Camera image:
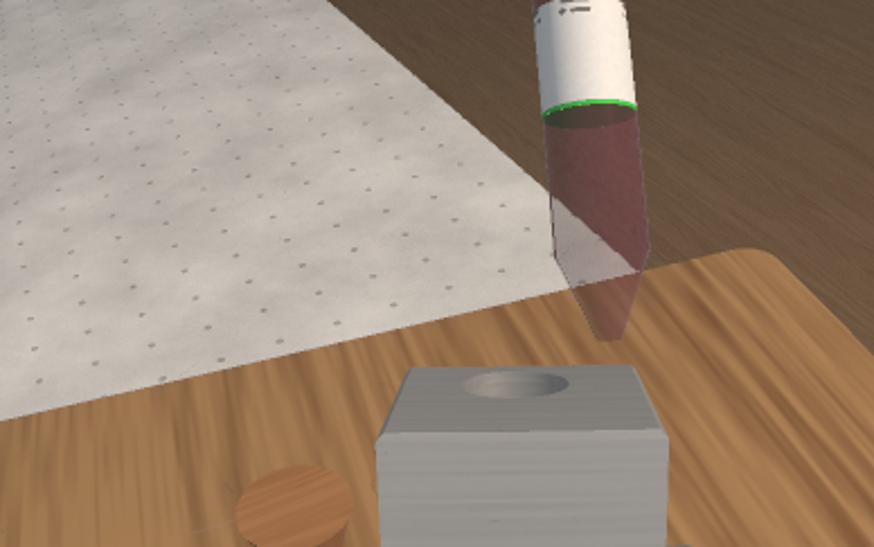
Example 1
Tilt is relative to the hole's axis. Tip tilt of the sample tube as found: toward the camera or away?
As found, the tip is tilted 15° toward the camera.

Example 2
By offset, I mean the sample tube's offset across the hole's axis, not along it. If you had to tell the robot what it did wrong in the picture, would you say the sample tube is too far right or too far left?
I'd say it's too far right.

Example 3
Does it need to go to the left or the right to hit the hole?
left

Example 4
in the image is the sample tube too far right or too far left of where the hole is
too far right

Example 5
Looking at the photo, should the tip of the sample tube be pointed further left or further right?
It should be pointed further left.

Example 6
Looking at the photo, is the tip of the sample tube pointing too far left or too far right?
It's pointing too far right.

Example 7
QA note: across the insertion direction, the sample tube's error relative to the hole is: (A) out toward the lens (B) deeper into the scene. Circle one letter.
B

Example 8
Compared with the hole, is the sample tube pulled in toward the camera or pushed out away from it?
Pushed out

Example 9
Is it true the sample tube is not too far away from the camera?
No
